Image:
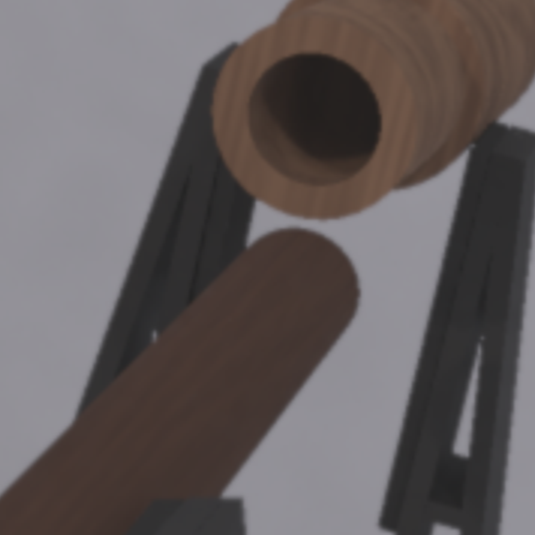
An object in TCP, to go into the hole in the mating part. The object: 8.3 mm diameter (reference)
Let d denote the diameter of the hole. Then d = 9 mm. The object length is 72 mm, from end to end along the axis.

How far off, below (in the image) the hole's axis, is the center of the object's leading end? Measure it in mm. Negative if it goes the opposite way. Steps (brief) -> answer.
Tip at [297, 288], hole at [314, 119]
Gap along the axis ≈ 4.4 mm
Pushed straight in, it lands at [312, 274]
Its miss has a component of 155.6 px down in the image
Scale that way ≈ 14.64 px/mm
Offset = 155.6 / 14.64 = 10.6 mm
=> 10.6

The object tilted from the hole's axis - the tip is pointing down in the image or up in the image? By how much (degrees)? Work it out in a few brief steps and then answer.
Tip at [297, 288]
30 mm back along its center line: [177, 426]
If it were straight, that would be at [174, 400]
The difference has a component of 26.6 px down in the image
At about 17.52 px/mm, that's 26.6 / 17.52 = 1.5 mm
Its back end leans asin(1.5 / 30) = 3° that way, so its tip points up in the image
=> 3° up

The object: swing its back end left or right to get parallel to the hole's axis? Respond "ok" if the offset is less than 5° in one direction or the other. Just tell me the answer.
ok

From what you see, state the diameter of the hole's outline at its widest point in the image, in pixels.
138

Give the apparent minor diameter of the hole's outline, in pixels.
129

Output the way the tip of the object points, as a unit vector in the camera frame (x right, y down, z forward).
[-0.01, -0.33, 0.95]

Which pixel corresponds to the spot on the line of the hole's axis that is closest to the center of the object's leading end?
[300, 129]
